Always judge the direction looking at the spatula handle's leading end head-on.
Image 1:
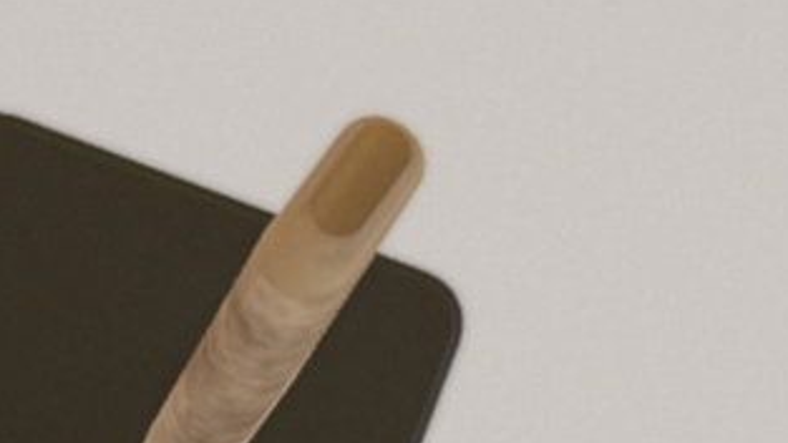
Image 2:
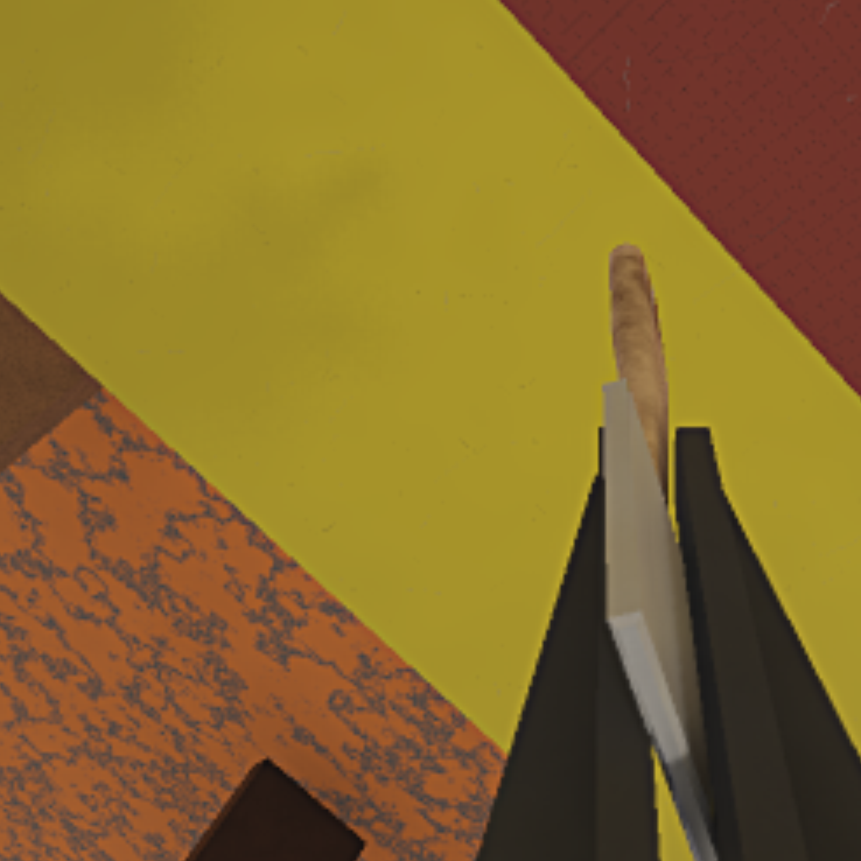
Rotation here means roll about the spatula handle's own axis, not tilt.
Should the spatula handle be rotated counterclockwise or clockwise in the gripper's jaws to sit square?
counterclockwise
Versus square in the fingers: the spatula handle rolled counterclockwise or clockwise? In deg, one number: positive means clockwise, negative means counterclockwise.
17
